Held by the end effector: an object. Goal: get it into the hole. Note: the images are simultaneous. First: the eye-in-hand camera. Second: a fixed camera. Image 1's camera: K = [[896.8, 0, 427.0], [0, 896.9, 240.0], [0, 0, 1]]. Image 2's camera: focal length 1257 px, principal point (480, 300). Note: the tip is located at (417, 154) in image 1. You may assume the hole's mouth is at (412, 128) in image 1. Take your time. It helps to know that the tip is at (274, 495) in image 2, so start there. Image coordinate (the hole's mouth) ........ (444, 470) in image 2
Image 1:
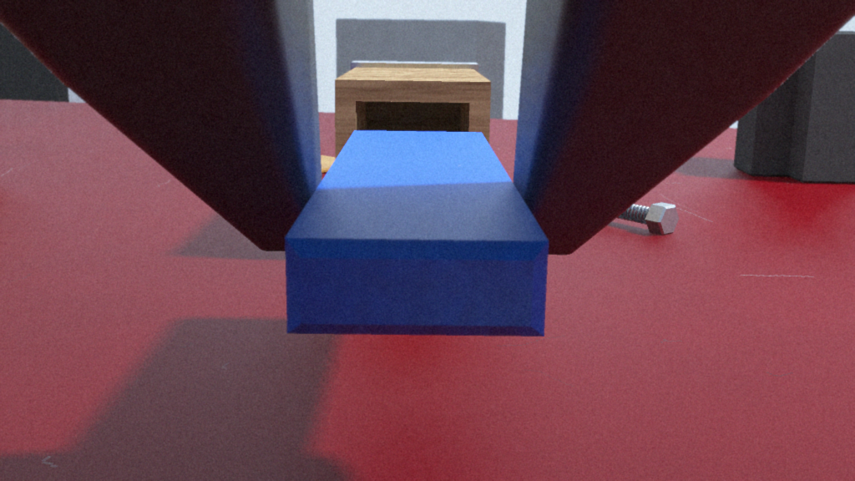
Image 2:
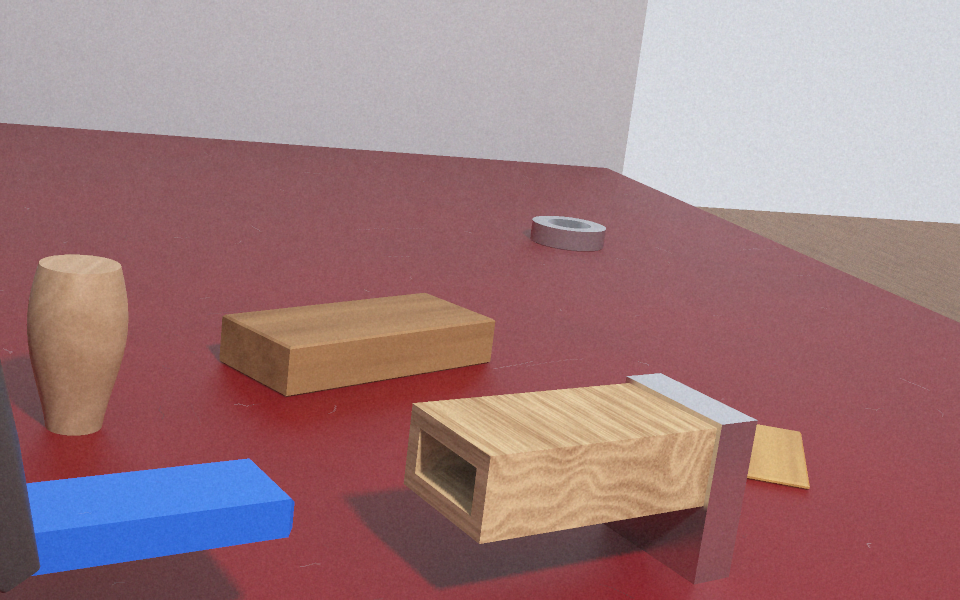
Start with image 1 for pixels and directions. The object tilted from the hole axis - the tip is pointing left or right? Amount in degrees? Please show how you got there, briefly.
Tip at (417, 154)
50 mm back along its center line: (416, 232)
If it were straight, that would be at (416, 233)
The difference has a component of 0.4 px right
At about 11.66 px/mm, that's 0.4 / 11.66 = 0.0 mm
Its rear end leans asin(0.0 / 50) = 0° that way
So: 0 degrees
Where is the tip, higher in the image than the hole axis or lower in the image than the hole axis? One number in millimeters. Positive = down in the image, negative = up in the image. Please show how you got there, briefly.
Tip at (417, 154), hole at (412, 128)
Gap along the axis ≈ 34.1 mm
Pushed straight in, it lands at (418, 128)
Its miss has a component of 0.4 px down in the image
Scale that way ≈ 5.66 px/mm
Offset = 0.4 / 5.66 = 0.1 mm
So: +0.1
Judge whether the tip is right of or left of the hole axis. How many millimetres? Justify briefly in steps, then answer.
Tip at (417, 154), hole at (412, 128)
Gap along the axis ≈ 34.1 mm
Pushed straight in, it lands at (418, 128)
Its miss has a component of 5.6 px right
Scale that way ≈ 5.65 px/mm
Offset = 5.6 / 5.65 = 1.0 mm
So: Right, 1.0 mm
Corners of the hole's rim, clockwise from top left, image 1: (355, 101), (469, 102), (468, 154), (355, 153)
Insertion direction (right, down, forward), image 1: [-0.01, -0.23, 0.97]
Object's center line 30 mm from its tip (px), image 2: (94, 519)
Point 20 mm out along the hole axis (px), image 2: (346, 483)
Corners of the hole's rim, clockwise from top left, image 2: (420, 428), (476, 468), (470, 516), (415, 473)
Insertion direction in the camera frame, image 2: [0.84, -0.04, 0.55]
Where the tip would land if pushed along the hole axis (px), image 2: (447, 473)
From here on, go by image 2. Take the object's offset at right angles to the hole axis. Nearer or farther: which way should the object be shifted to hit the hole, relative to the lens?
Farther
